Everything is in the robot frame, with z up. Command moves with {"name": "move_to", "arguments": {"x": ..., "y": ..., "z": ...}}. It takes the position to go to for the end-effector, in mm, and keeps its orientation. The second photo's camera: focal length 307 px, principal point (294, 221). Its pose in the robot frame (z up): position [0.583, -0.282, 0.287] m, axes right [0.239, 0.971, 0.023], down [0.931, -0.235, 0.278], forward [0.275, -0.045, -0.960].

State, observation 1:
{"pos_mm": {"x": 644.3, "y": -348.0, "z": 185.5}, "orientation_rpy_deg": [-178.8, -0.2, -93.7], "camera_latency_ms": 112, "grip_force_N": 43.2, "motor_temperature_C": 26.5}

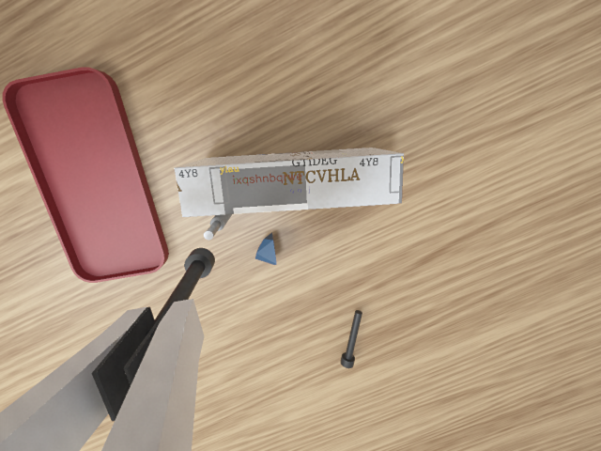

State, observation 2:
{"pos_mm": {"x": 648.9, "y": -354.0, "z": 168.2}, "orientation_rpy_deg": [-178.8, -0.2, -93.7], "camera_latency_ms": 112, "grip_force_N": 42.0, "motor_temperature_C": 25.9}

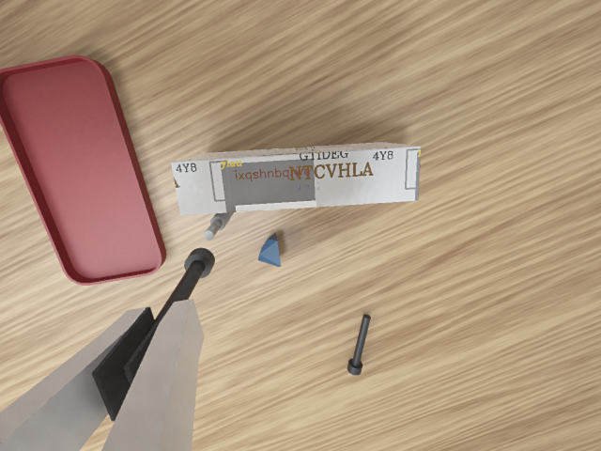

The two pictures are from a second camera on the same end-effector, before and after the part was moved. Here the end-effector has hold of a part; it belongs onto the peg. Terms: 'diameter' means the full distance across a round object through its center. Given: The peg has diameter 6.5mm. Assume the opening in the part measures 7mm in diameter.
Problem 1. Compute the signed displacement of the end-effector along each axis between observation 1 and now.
{"x": 4.6, "y": -6.0, "z": -17.3}
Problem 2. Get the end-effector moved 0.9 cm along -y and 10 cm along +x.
{"name": "move_to", "arguments": {"x": 748.9, "y": -363.0, "z": 168.2}}
